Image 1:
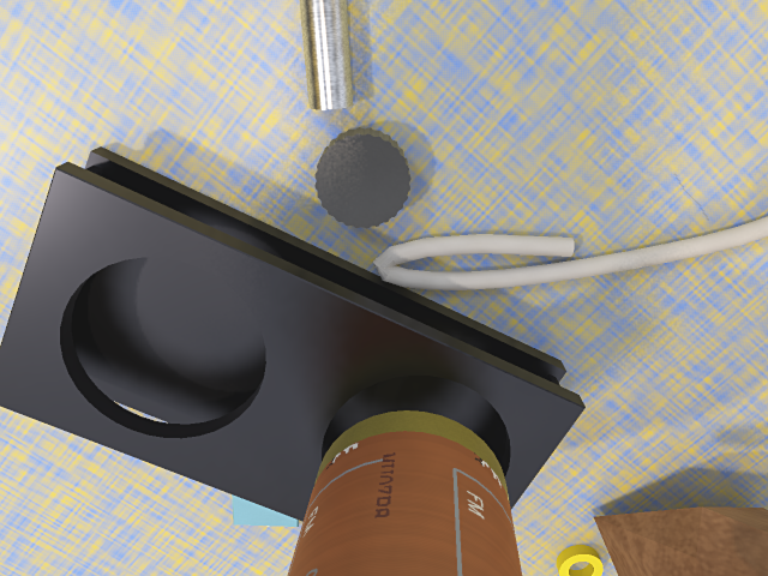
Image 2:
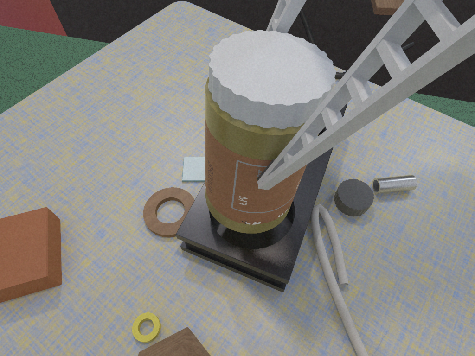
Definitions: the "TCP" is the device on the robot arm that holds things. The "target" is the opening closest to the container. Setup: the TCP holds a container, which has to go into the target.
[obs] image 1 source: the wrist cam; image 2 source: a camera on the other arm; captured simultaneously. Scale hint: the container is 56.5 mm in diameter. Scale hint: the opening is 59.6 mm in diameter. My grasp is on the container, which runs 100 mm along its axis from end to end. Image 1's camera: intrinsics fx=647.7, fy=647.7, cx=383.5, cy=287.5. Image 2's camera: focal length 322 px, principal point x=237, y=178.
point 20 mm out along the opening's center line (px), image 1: x=419, y=501
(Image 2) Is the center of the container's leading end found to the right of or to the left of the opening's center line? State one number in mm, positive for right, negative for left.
-3
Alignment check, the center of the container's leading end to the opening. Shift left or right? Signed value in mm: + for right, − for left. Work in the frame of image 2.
3
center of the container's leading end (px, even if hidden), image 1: x=410, y=491
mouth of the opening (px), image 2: x=251, y=207
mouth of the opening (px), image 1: x=416, y=457
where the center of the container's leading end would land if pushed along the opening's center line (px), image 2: x=247, y=205
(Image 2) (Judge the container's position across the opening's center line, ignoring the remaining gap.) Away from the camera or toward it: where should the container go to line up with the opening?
Toward it
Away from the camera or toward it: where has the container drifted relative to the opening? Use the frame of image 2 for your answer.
Away from it
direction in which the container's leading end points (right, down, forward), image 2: [-0.08, 0.61, 0.79]
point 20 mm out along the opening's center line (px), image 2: x=253, y=193
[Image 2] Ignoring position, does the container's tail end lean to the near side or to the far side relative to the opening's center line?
far side
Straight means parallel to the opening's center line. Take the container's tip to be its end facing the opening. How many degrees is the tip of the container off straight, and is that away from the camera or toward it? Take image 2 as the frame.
5.3°, toward the camera
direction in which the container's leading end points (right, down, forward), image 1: [0.07, -0.31, 0.95]
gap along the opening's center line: 12 mm
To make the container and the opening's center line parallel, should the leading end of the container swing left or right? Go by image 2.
right
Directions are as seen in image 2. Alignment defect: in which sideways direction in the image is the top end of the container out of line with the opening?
Right
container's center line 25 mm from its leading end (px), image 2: x=252, y=173
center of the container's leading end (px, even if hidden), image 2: x=248, y=196
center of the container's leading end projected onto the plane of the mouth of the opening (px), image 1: x=409, y=465
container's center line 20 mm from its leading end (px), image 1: x=408, y=536
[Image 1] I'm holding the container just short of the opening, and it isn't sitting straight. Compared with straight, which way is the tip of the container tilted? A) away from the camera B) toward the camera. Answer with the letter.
A
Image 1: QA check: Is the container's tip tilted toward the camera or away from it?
The tip is tilted 4.9° away from the camera.
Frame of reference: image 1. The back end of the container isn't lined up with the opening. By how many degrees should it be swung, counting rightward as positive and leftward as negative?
+4.3°
